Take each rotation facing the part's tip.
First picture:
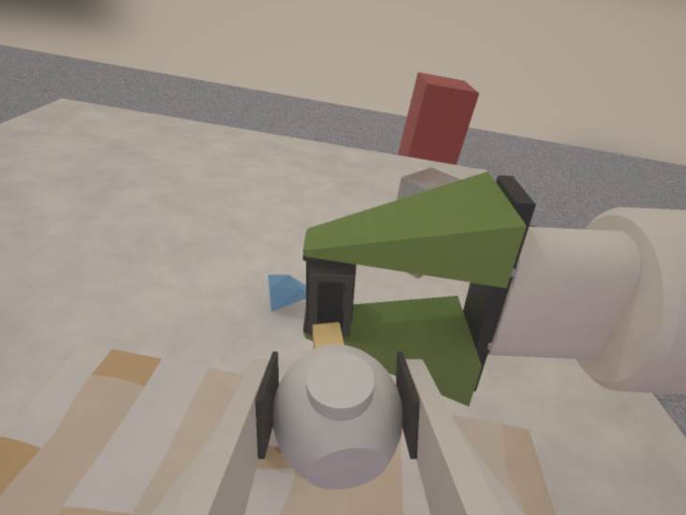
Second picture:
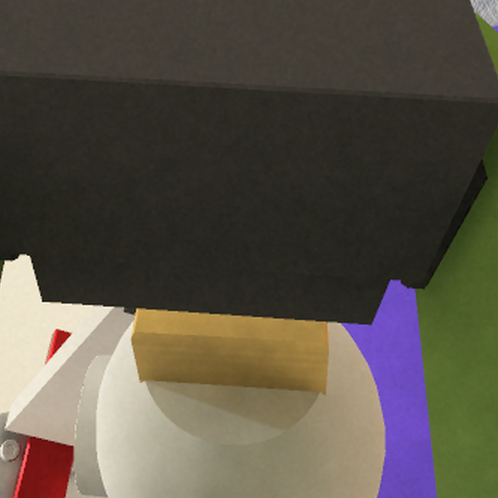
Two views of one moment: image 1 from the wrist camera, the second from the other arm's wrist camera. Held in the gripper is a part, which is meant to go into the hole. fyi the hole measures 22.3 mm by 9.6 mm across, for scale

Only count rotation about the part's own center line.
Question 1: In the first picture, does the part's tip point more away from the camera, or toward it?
away

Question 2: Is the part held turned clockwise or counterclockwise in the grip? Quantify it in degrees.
counterclockwise, 0.7°
